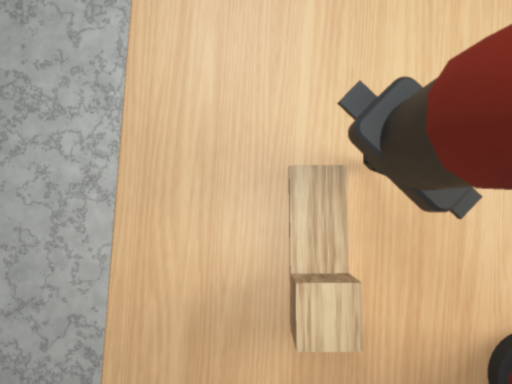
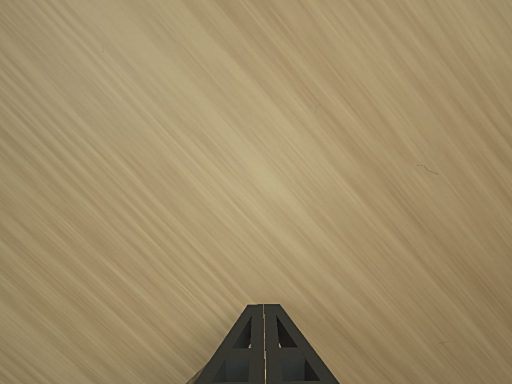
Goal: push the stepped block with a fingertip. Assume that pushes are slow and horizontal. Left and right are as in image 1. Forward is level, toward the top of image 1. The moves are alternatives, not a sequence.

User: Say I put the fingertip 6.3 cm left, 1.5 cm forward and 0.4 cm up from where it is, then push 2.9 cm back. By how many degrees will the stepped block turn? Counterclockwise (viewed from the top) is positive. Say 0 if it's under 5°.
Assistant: 0

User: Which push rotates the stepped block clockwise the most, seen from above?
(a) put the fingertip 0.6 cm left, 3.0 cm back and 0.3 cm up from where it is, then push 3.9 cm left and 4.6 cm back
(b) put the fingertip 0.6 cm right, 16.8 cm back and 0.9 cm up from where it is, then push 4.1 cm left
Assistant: (b)

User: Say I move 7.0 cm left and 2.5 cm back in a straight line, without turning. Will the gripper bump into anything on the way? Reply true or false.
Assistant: true

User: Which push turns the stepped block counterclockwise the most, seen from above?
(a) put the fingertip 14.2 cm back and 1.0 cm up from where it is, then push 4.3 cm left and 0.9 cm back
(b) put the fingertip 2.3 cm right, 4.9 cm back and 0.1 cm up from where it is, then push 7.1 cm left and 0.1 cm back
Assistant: (b)

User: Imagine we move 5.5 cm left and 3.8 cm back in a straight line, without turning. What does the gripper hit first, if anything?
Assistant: The stepped block

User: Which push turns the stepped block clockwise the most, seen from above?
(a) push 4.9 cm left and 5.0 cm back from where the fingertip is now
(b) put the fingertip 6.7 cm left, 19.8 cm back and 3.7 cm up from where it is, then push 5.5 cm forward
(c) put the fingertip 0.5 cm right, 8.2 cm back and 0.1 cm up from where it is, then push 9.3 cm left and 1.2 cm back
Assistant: (b)
